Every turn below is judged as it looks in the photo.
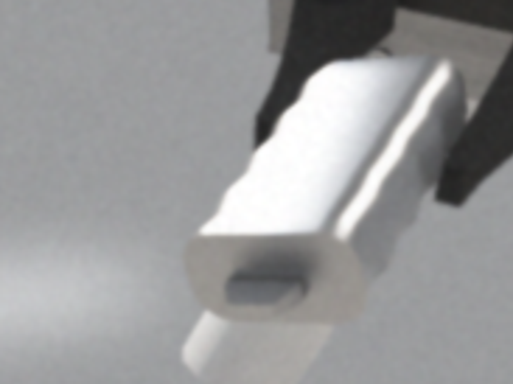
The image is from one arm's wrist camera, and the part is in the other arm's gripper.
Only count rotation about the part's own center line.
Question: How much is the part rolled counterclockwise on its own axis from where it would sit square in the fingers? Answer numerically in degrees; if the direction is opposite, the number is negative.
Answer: 17

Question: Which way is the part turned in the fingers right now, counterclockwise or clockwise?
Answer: Counterclockwise
